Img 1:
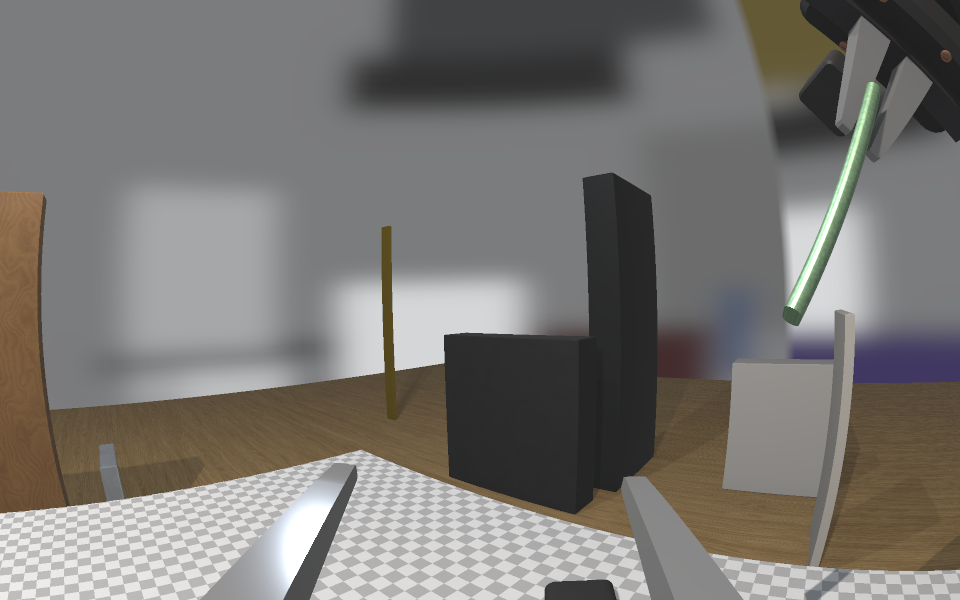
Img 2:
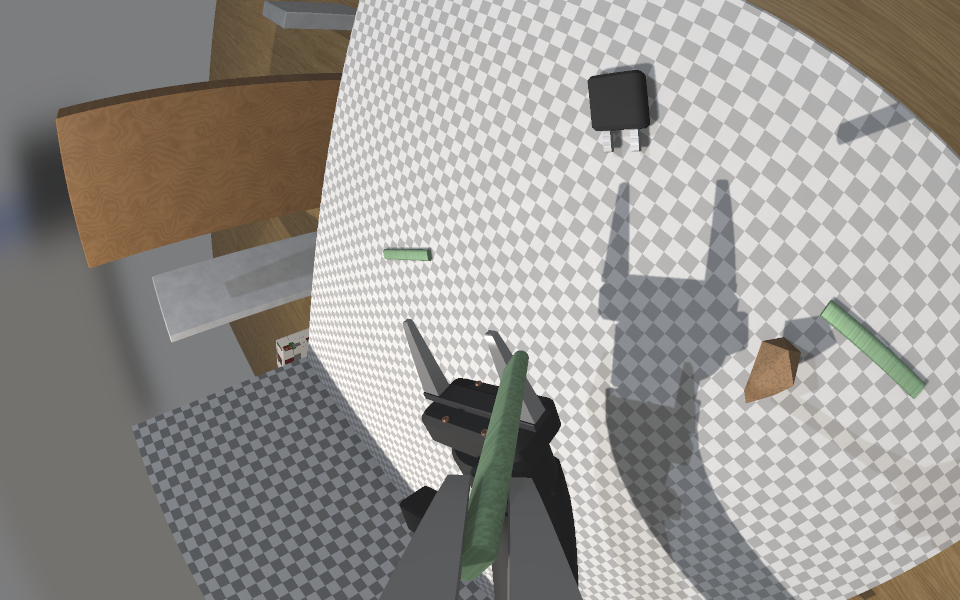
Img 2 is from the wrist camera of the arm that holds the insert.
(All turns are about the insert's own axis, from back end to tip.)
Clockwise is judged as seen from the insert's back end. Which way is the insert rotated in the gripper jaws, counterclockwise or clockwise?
Clockwise

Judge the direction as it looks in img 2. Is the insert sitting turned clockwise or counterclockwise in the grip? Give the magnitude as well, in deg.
Clockwise, 28 degrees

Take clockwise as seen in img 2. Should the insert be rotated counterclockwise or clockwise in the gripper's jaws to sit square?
Counterclockwise

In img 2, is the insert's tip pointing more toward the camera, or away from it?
Away
